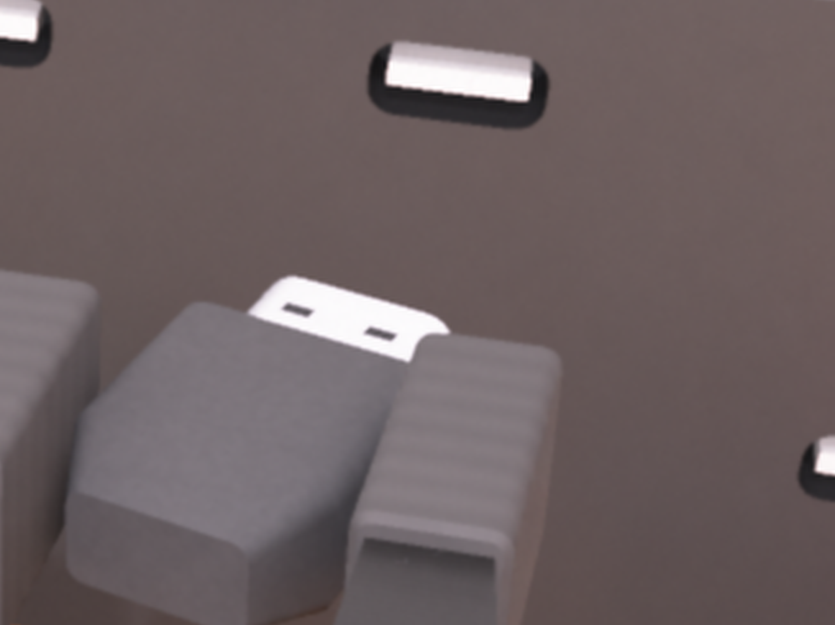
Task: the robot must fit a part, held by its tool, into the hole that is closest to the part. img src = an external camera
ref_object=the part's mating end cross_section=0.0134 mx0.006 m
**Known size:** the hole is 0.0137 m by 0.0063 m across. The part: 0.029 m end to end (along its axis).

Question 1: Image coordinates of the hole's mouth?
(457, 86)
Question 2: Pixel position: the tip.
(361, 332)
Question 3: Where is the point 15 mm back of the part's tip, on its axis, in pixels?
(260, 445)
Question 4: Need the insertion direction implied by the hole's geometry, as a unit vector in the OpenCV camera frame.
[0.19, -0.54, 0.82]
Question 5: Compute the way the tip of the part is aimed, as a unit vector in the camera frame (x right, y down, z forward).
[0.51, -0.49, 0.71]
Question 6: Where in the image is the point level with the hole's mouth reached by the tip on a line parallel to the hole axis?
(401, 95)
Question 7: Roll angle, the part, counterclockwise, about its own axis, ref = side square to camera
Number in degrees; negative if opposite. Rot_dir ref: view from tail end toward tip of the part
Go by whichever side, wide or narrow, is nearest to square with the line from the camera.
31
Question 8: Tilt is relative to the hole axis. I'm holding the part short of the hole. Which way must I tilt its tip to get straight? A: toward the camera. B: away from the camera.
B
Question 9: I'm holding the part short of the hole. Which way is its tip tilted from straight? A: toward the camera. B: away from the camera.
A
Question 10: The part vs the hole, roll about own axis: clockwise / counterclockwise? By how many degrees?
3° counterclockwise
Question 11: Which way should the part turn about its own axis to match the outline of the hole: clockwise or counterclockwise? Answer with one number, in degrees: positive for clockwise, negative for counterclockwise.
3
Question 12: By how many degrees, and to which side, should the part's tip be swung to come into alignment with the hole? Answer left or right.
19 degrees, left
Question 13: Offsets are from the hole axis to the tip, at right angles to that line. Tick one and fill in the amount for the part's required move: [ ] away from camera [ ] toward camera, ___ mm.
Toward camera, 1.4 mm
